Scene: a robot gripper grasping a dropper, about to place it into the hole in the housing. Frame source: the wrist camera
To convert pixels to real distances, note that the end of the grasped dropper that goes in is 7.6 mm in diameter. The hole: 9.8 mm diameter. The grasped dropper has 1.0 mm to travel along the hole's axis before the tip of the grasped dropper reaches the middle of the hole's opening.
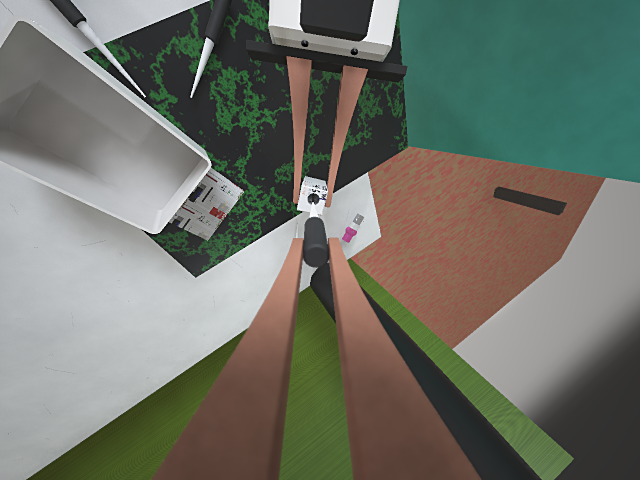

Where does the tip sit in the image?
x=312, y=203
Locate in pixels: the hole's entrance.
x=313, y=199
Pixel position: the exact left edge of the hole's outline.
x=307, y=199
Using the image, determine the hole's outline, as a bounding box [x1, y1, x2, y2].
[307, 193, 319, 205]
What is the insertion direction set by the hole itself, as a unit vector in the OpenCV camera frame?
[0.00, -0.42, 0.91]
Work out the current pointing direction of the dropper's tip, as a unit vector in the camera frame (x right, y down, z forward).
[-0.03, -0.43, 0.90]
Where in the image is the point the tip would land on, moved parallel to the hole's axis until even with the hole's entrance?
x=312, y=202
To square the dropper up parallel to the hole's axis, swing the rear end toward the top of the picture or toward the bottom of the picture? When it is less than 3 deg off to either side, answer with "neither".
neither
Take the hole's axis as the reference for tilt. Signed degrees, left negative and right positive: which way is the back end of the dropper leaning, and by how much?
+2°
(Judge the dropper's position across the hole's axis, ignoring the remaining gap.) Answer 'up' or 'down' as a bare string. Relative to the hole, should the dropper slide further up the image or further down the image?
up
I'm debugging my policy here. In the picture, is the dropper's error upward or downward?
Downward
